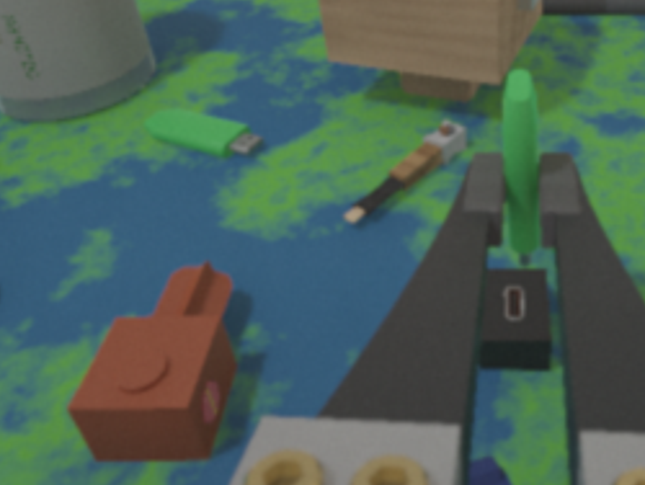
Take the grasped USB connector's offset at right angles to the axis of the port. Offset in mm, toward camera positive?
1.8 mm

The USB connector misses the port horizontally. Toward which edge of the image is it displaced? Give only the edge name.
right

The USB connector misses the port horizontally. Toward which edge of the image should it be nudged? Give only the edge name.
left

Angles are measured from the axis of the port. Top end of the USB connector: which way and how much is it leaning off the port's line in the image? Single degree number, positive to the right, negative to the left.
-2°

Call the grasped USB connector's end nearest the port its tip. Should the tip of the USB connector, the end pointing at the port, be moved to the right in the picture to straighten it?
No

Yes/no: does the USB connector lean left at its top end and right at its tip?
yes

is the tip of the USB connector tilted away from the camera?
yes

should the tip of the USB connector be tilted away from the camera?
no
